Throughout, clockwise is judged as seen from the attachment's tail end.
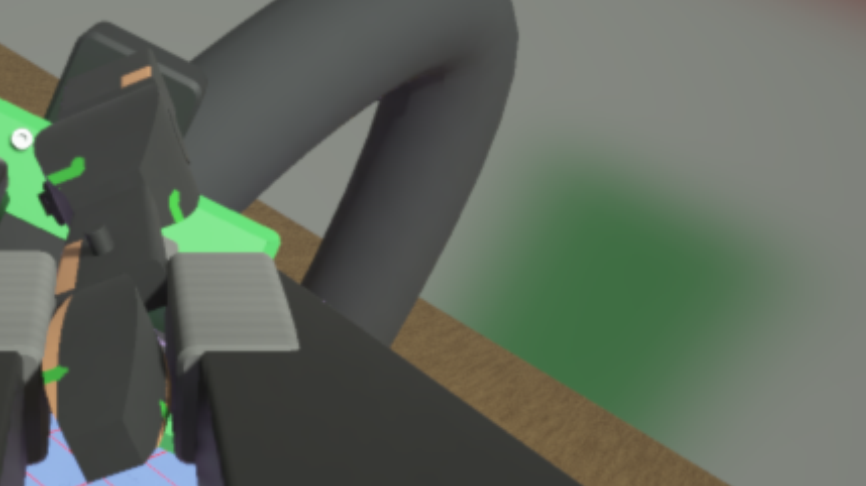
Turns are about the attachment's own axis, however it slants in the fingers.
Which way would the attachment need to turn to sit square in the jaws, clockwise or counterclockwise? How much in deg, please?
Clockwise, 22.5°
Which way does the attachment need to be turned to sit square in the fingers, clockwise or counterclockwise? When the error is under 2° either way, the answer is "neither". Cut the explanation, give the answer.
Clockwise
